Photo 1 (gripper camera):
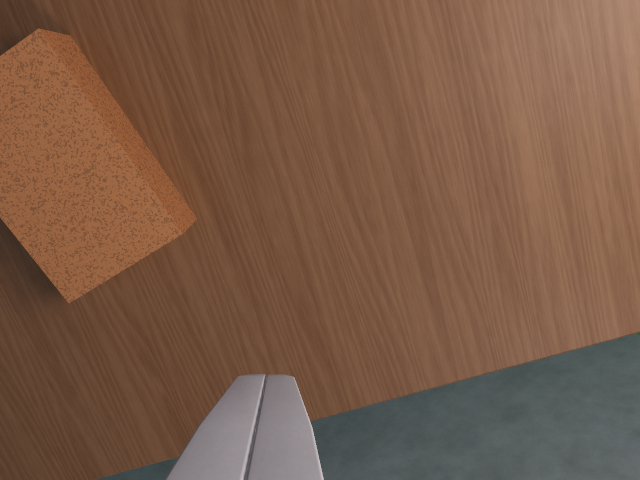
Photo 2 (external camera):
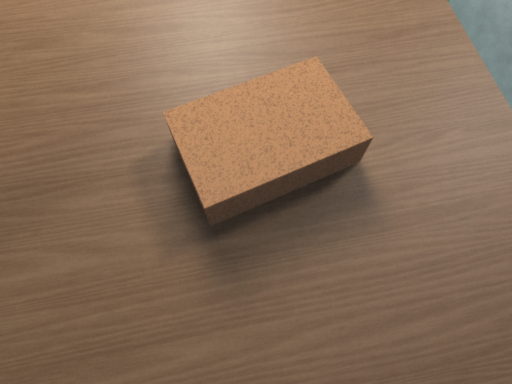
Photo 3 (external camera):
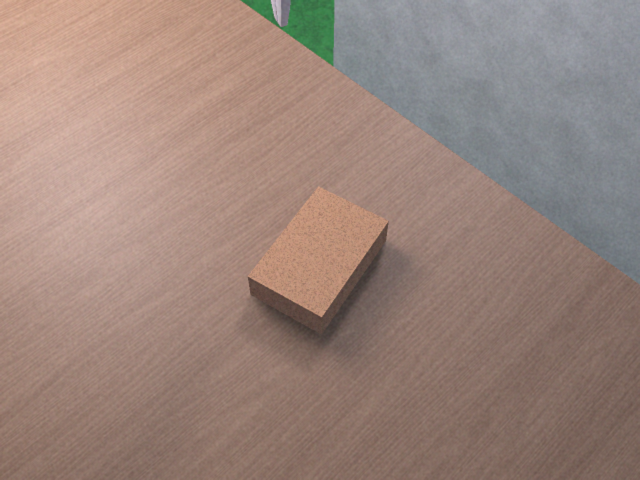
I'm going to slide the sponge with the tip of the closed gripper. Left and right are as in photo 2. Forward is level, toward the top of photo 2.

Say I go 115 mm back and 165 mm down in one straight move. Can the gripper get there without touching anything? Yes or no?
No
